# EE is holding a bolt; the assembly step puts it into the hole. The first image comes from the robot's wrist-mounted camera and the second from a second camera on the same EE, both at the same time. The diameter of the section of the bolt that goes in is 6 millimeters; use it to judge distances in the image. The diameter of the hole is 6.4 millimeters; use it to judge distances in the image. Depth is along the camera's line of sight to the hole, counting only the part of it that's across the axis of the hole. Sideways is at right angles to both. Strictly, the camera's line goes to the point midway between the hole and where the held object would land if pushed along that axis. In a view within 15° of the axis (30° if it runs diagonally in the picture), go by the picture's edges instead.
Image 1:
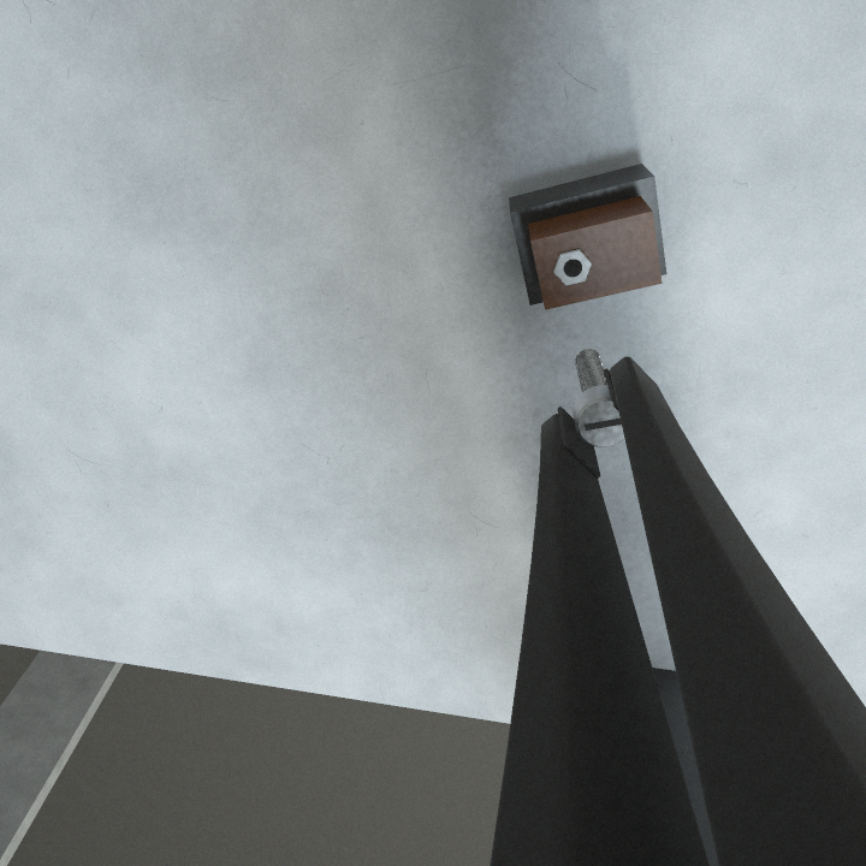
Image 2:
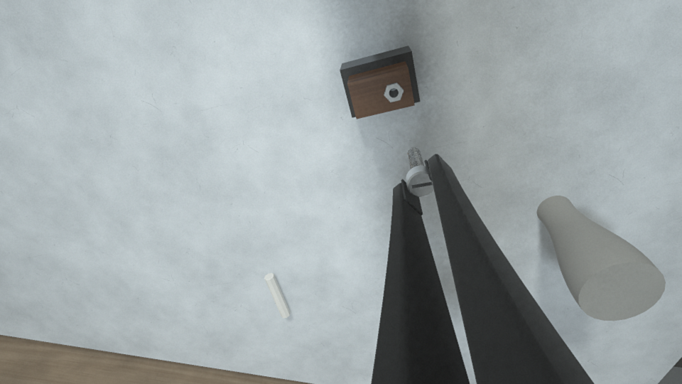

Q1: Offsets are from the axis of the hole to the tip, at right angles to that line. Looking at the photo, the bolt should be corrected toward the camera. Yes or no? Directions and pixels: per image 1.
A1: No
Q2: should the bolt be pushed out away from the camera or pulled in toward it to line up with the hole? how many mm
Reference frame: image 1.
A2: pushed out away from the camera, 6.1 mm
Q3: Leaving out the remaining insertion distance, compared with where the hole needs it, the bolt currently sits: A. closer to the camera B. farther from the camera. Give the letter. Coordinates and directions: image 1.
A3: A
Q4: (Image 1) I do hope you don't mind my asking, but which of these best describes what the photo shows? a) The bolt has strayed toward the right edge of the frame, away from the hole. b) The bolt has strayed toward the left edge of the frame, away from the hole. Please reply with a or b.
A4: b
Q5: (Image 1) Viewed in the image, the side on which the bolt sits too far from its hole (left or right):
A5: Left
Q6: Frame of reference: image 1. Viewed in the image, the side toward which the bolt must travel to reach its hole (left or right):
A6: Right
